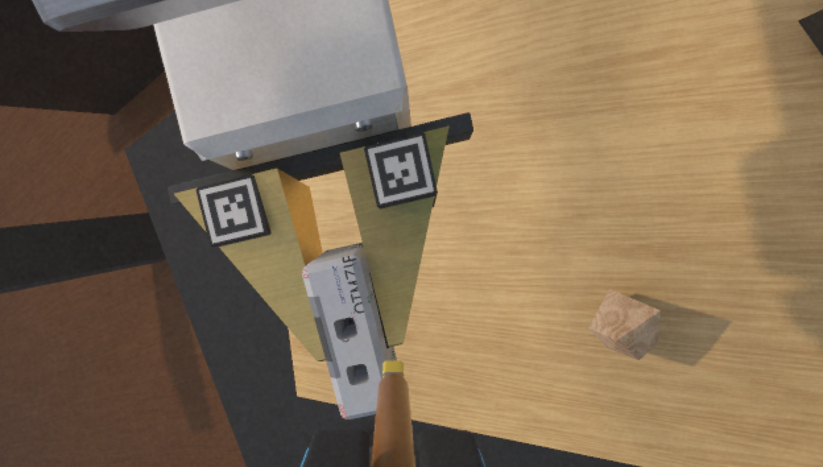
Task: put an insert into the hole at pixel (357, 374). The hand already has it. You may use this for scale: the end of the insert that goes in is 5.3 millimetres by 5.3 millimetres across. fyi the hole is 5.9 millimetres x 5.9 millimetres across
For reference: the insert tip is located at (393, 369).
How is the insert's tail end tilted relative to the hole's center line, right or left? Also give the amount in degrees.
Right, 1°
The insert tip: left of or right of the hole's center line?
Right
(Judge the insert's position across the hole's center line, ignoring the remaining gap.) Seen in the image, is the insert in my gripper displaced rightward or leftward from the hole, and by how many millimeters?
Rightward, 9 mm
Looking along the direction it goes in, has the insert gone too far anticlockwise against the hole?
No
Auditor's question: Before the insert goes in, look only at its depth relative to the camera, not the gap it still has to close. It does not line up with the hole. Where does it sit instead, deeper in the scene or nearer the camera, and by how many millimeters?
Nearer the camera, 6 mm
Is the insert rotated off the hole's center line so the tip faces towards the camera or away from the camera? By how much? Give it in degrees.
Away, 3°
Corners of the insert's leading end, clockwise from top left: (383, 360), (403, 360), (403, 379), (383, 379)
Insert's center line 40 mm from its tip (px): (393, 440)
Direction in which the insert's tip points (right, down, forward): [0.00, -0.17, 0.99]
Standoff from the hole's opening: 7 mm
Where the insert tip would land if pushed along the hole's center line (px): (394, 361)
